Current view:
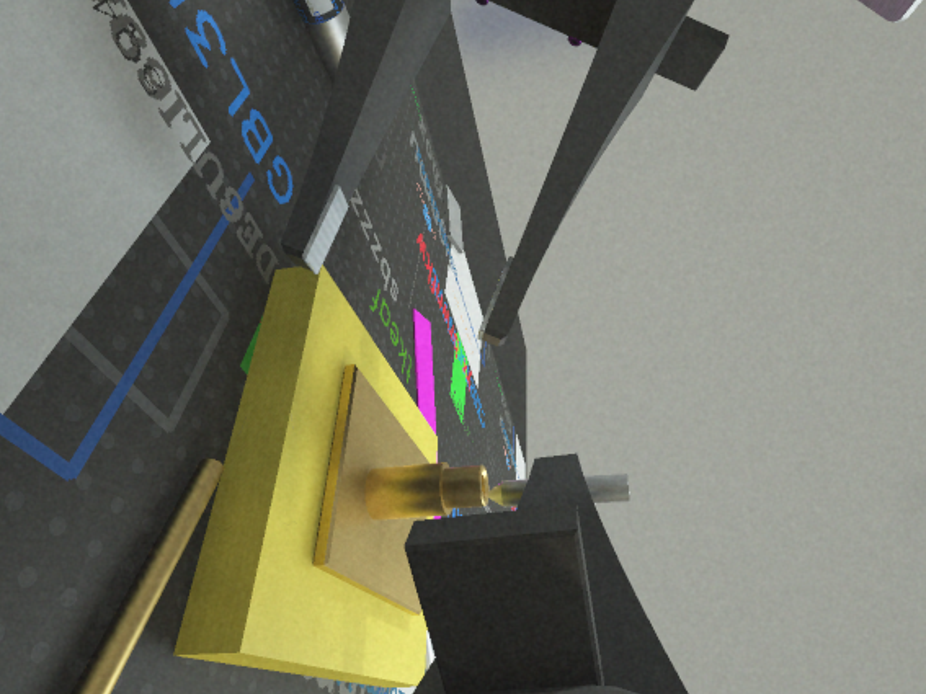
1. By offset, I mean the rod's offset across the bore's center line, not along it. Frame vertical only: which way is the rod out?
Toward the bottom
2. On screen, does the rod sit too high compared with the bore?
No
